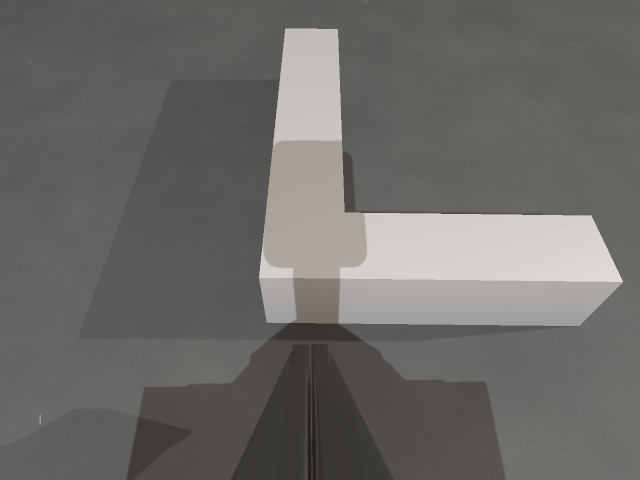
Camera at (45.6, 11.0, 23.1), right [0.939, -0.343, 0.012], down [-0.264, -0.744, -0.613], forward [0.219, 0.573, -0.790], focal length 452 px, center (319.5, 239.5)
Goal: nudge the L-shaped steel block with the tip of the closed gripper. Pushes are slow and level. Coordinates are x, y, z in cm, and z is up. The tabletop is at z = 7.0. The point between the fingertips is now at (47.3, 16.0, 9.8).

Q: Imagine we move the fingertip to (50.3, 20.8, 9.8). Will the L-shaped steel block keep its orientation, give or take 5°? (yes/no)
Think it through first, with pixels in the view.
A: The push goes from (310, 370) to (343, 231).
In the view, it goes mostly up.
The center of mass is at (357, 187). Projected to the push's height, it's at (359, 168).
The push's line passes through the center of mass.
Pushing up, through the center of mass, slides it with almost no turn.
Answer: yes

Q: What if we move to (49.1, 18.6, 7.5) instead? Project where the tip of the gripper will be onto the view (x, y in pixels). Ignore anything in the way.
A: (334, 317)

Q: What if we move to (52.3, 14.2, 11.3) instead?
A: (502, 352)
